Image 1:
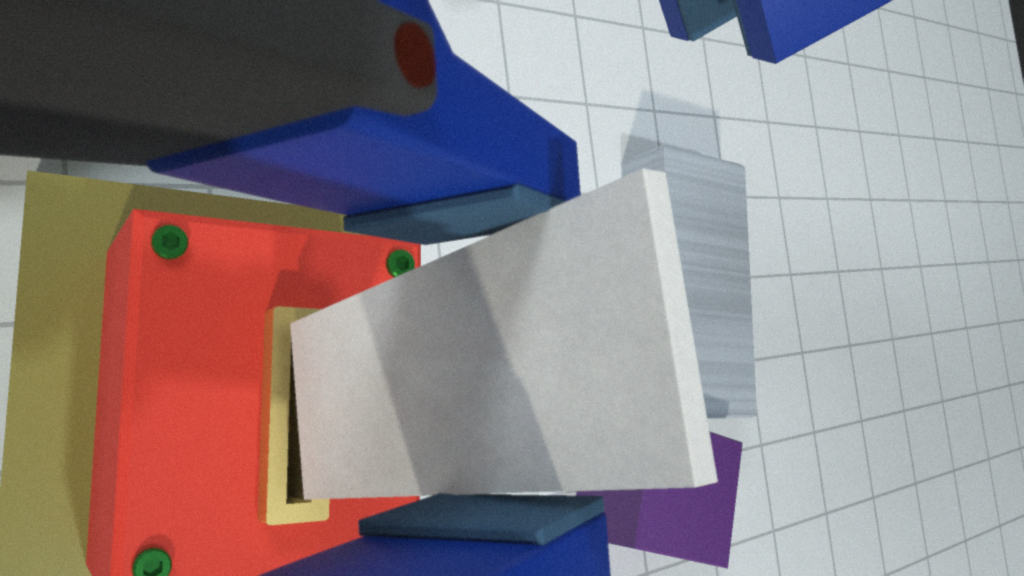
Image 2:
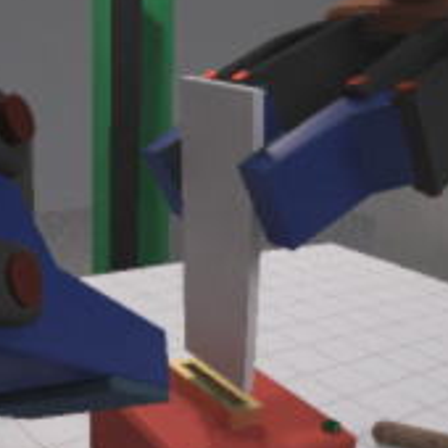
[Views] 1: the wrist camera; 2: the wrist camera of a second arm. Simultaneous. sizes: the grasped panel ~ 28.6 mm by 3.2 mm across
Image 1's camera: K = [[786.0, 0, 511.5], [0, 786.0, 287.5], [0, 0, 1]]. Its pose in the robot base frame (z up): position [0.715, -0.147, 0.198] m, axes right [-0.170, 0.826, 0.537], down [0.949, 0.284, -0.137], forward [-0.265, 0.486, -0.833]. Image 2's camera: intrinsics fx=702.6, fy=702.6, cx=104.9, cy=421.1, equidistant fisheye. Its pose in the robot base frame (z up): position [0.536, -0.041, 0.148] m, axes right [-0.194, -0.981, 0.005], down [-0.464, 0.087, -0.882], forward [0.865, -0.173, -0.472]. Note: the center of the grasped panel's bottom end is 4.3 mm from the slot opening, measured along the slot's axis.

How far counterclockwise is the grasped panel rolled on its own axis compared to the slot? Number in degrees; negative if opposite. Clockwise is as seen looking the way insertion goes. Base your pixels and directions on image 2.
+5
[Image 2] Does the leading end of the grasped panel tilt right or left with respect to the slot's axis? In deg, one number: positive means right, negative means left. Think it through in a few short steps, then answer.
Leading end at [217, 369]
50 mm back along its center line: [219, 197]
If it were straight, that would be at [228, 191]
The difference has a component of 8.5 px left
At about 3.97 px/mm, that's 8.5 / 3.97 = 2.1 mm
Its rear end leans asin(2.1 / 50) = 2° that way, so its leading end points right
So: +2
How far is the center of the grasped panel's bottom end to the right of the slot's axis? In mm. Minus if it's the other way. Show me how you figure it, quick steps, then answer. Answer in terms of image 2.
Leading end at [217, 369], slot at [212, 382]
Gap along the axis ≈ 4.3 mm
Pushed straight in, it lands at [215, 383]
Its miss has a component of 3.3 px right
Scale that way ≈ 3.52 px/mm
Offset = 3.3 / 3.52 = 0.9 mm
So: +0.9
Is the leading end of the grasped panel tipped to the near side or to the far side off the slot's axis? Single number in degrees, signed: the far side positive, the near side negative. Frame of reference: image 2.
+8
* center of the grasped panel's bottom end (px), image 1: [305, 409]
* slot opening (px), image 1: [301, 413]
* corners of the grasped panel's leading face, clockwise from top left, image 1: [289, 323], [307, 323], [321, 496], [303, 499]
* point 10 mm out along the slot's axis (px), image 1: [321, 412]
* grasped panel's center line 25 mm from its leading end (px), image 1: [381, 391]
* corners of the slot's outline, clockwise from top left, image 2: [180, 364], [192, 362], [248, 403], [234, 405]
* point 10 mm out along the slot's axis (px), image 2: [215, 349]
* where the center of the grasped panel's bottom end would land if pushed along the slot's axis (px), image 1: [297, 409]
